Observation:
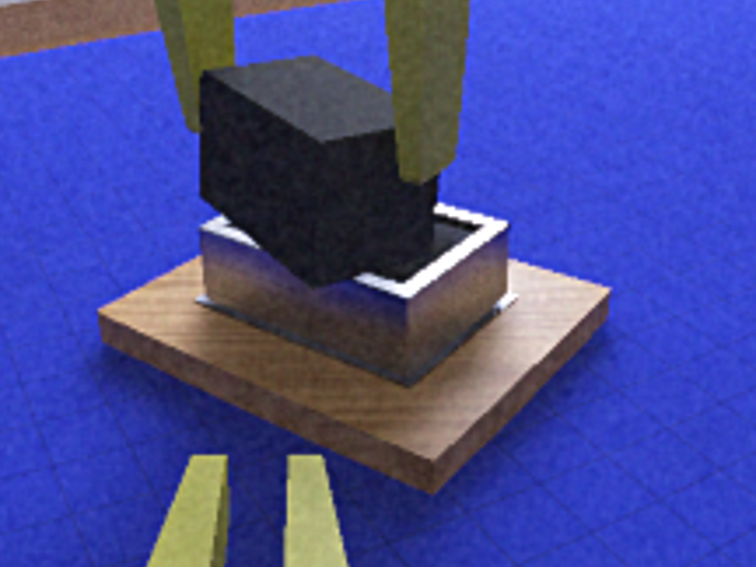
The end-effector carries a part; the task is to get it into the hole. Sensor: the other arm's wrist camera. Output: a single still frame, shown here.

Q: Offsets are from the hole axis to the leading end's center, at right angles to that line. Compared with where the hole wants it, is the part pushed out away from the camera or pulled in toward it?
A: Pulled in

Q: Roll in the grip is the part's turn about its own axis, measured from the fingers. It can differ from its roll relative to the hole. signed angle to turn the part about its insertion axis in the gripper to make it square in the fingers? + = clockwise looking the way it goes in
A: -17.8°

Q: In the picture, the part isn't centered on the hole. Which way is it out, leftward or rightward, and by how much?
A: Leftward, 10.2 mm

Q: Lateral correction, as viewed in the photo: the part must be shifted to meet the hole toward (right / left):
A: Right

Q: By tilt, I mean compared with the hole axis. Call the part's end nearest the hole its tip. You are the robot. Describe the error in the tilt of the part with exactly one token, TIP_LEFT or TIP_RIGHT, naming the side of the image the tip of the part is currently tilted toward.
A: TIP_LEFT

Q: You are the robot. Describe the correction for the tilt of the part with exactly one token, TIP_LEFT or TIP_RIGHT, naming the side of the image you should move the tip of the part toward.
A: TIP_RIGHT

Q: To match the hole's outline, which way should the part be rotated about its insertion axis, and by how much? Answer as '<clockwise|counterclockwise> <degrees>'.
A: counterclockwise 18.0
